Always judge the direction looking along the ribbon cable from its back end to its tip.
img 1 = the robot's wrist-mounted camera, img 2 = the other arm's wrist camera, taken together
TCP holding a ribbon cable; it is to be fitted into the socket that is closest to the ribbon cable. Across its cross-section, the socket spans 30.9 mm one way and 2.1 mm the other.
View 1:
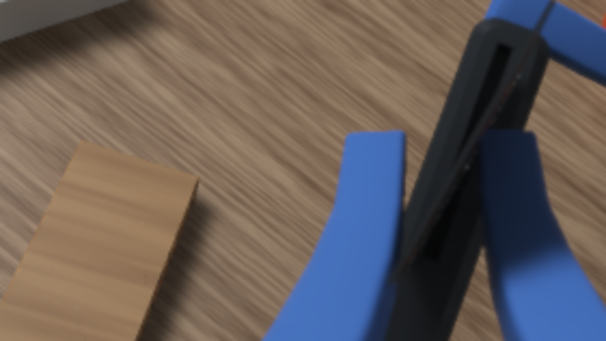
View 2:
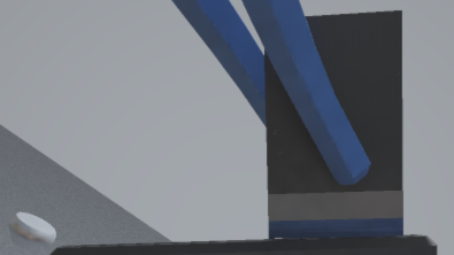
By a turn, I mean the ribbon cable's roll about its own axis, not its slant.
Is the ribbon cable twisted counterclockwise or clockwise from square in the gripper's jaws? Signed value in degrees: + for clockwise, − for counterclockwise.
31
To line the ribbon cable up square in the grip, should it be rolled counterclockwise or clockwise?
Counterclockwise
